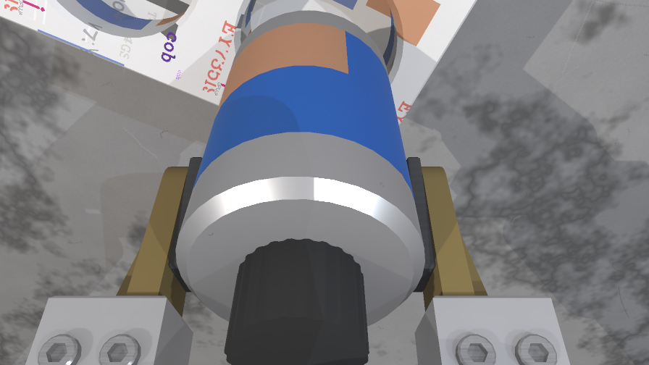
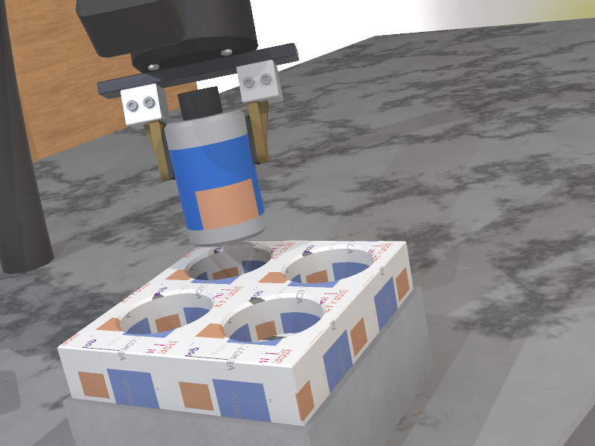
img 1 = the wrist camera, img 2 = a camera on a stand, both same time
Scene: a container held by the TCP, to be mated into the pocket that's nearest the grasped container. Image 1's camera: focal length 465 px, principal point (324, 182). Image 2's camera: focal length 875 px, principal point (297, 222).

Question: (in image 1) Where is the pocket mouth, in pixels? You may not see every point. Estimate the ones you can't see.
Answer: (318, 48)
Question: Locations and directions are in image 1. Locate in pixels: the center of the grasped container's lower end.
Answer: (309, 83)
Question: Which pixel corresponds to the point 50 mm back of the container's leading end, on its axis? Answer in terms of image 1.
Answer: (302, 240)
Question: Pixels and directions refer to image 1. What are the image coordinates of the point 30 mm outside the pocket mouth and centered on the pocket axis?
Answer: (313, 97)
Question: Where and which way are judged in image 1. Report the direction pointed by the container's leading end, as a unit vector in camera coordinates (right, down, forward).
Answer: [0.00, -0.66, 0.75]
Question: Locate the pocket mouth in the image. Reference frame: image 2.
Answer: (228, 261)
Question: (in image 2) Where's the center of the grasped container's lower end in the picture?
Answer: (229, 236)
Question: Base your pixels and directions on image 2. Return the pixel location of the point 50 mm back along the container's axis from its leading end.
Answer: (206, 132)
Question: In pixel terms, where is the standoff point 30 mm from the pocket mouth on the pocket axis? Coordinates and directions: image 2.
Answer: (215, 201)
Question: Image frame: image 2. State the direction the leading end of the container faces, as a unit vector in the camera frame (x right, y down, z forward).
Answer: [0.20, 0.96, 0.20]
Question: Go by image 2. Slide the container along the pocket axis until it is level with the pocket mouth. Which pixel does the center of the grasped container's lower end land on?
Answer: (233, 256)
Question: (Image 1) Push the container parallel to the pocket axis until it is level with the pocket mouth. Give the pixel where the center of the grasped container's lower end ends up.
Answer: (311, 68)
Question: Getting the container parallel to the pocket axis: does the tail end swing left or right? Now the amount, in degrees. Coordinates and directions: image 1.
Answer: Left, 2.2°
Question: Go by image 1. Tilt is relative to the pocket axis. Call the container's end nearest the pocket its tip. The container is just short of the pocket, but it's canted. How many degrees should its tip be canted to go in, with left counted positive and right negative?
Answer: -2.2°
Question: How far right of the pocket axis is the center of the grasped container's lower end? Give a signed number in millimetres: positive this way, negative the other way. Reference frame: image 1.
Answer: -1.1
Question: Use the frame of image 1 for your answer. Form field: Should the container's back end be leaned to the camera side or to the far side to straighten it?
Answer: The back end should be leaned 6.7° to the camera side.
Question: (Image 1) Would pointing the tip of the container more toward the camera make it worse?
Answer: Yes
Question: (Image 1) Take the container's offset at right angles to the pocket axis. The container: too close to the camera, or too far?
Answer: Too far
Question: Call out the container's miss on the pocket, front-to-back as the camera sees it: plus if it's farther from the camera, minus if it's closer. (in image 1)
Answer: +5.5 mm
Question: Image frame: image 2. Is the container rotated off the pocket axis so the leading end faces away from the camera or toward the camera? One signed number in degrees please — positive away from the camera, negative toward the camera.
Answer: -7.1
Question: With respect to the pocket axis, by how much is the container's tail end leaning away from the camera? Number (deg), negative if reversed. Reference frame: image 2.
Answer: 7.1
